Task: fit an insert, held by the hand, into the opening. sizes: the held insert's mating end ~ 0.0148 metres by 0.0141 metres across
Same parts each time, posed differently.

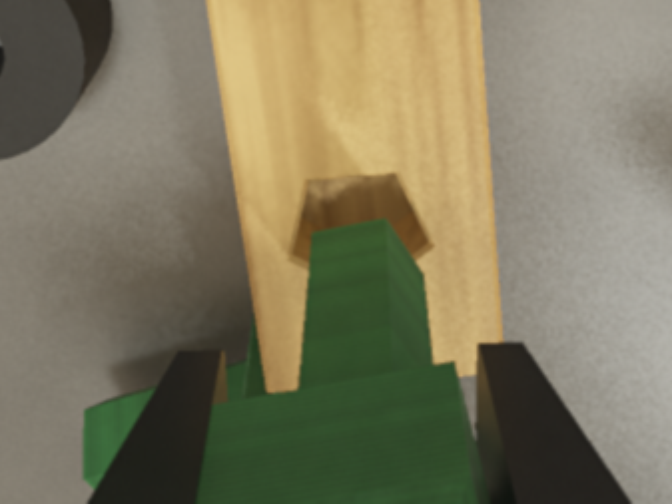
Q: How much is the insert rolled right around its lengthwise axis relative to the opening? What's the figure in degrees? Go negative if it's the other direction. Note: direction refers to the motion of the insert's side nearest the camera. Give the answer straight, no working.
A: -8
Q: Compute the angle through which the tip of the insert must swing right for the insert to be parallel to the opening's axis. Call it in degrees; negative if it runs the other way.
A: -1
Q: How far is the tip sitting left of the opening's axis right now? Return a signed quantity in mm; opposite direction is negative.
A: 0
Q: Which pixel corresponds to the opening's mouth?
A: (358, 232)
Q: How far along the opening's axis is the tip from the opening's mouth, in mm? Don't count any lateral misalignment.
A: 3 mm

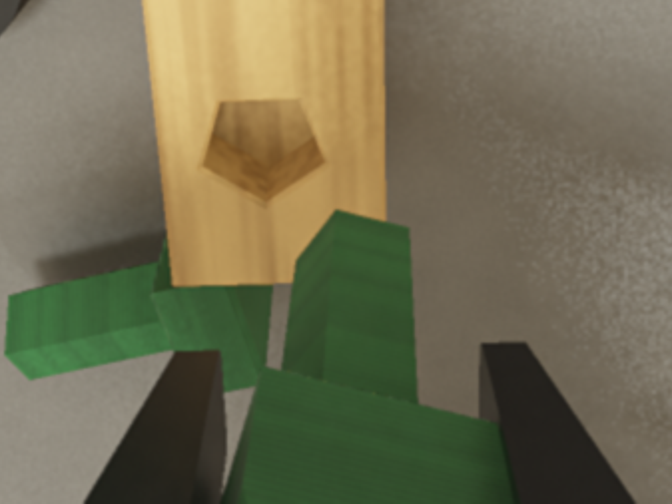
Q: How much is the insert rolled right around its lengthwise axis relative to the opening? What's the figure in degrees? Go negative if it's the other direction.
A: +16
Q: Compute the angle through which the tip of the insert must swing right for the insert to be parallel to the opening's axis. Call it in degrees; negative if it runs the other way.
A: -3
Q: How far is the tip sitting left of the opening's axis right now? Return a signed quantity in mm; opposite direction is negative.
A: -13
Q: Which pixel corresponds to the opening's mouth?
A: (262, 149)
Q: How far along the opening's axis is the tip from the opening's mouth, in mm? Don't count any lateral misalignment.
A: 17 mm

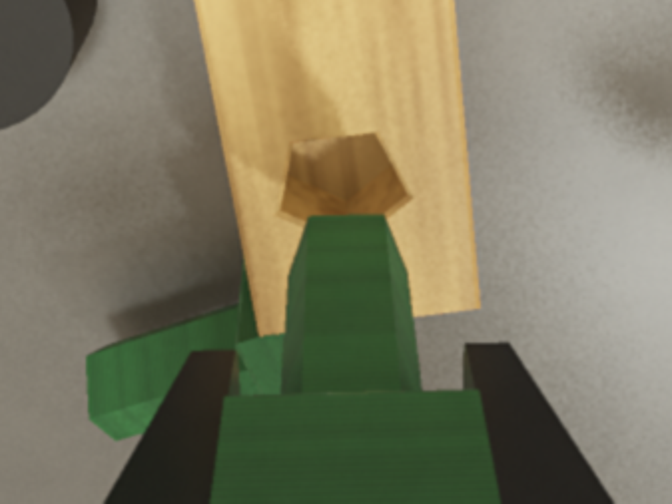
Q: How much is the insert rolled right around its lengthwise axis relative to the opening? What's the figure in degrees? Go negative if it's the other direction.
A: +6
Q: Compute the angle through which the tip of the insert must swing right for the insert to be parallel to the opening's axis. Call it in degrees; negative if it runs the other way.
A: -1
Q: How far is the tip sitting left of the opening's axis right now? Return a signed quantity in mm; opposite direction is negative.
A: 0
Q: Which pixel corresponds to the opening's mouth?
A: (341, 187)
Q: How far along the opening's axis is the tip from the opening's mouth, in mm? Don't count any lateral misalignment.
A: 10 mm
